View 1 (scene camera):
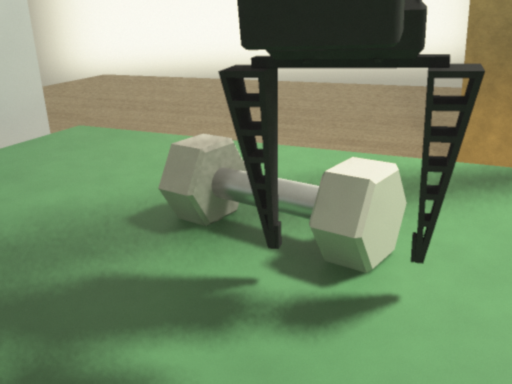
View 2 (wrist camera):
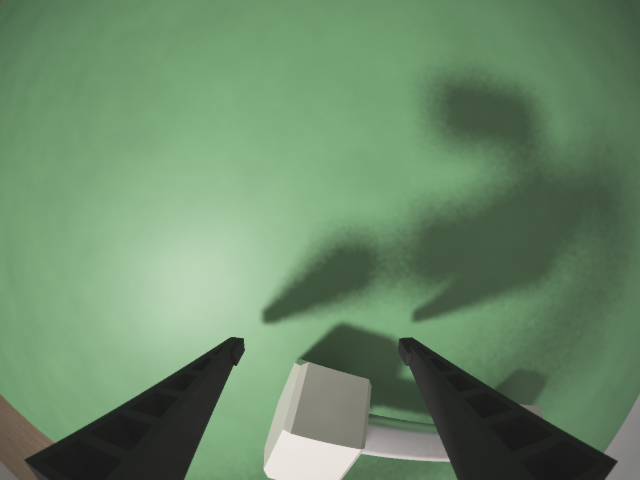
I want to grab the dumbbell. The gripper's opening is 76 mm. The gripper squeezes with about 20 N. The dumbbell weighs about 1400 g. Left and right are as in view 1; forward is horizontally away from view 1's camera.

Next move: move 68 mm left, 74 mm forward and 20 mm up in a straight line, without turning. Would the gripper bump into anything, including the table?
Yes.
